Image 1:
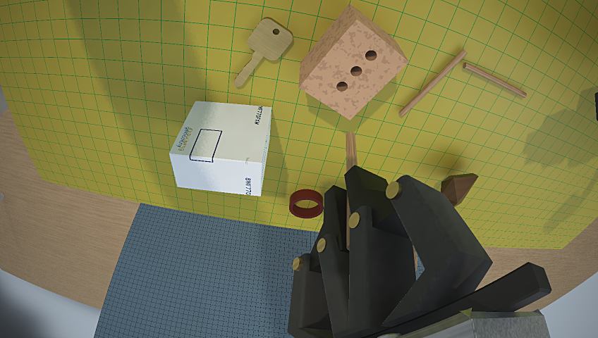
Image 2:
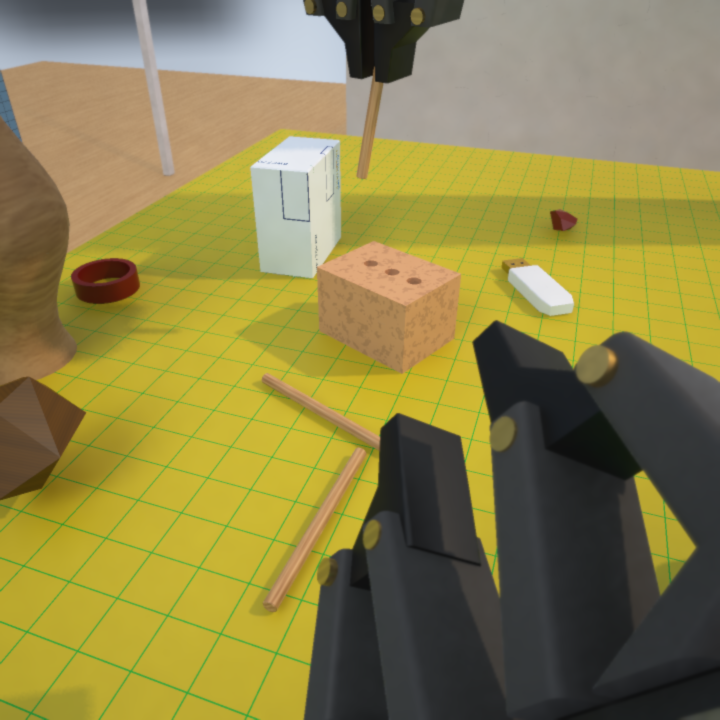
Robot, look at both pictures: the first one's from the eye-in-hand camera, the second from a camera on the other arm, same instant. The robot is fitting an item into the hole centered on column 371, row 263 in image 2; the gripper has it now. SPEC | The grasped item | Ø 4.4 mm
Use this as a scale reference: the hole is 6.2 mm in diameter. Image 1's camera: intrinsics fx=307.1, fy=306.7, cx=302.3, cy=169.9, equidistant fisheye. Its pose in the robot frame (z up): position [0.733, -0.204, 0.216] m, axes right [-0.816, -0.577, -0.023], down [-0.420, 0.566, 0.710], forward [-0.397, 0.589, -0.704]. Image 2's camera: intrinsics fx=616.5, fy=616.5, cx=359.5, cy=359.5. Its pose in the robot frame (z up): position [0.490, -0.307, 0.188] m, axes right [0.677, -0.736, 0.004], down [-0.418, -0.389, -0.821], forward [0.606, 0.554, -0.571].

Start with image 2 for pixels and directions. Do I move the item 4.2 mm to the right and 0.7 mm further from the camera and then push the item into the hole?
Not yet. Tilt the item's tail end 9.3 degrees to the left and 3.8 degrees nearer to the camera, pivoting on its tip. Then make that move, and guide it straight in.
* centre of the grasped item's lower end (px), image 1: (350, 135)
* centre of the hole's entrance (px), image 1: (342, 86)
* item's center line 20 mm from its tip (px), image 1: (351, 160)
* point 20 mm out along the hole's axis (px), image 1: (345, 106)
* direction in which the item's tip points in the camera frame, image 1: [0.11, -0.59, 0.80]
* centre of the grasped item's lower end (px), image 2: (361, 177)
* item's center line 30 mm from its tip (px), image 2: (375, 96)
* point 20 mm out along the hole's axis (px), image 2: (371, 219)
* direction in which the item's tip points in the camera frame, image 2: [-0.17, 0.84, 0.51]
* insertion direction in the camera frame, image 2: [0.00, 0.82, 0.57]
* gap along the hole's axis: 37.5 mm
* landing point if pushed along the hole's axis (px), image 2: (361, 264)
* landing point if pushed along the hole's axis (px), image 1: (343, 93)

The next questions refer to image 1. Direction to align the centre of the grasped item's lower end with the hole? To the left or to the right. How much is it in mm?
left, 0.3 mm

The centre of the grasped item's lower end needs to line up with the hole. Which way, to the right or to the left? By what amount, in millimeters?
left, 0.3 mm
